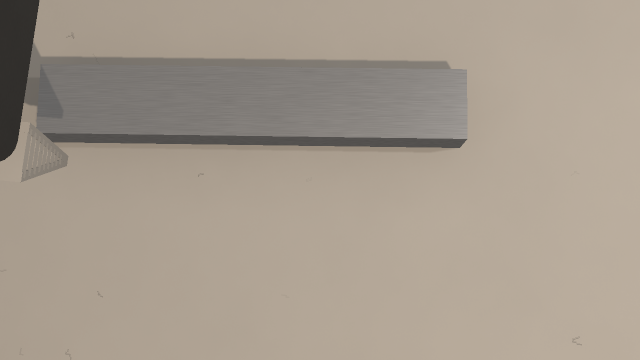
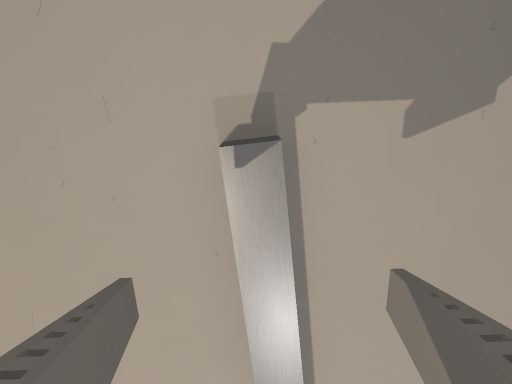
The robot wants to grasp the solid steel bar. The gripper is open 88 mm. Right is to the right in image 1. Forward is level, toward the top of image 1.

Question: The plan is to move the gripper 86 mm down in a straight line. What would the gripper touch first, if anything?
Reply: Nothing
